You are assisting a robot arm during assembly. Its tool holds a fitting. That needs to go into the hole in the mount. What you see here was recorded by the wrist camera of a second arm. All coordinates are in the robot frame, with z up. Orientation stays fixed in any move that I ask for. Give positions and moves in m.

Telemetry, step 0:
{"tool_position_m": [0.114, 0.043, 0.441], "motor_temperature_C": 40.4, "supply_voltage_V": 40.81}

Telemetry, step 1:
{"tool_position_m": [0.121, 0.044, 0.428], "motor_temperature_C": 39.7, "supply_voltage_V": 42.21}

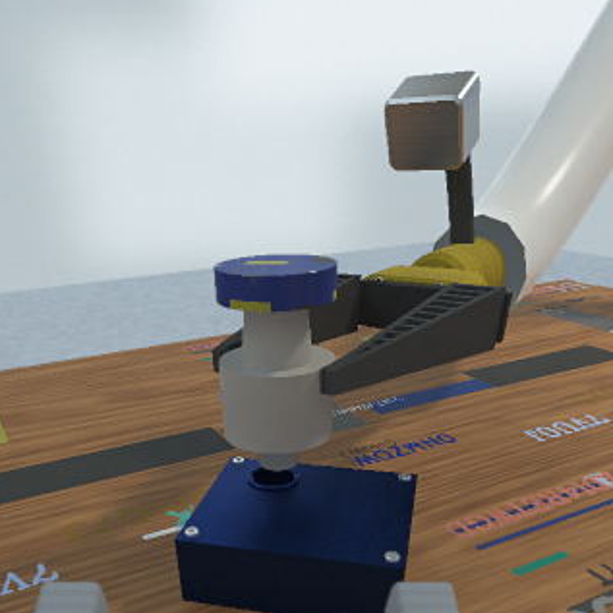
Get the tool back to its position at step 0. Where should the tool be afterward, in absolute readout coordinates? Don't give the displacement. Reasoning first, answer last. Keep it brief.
Now at [0.121, 0.044, 0.428]
Move by [-0.007, -0.001, 0.013]
x: 0.121 - 0.007 = 0.114
y: 0.044 - 0.001 = 0.043
z: 0.428 + 0.013 = 0.441
=> [0.114, 0.043, 0.441]
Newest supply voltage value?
42.21 V
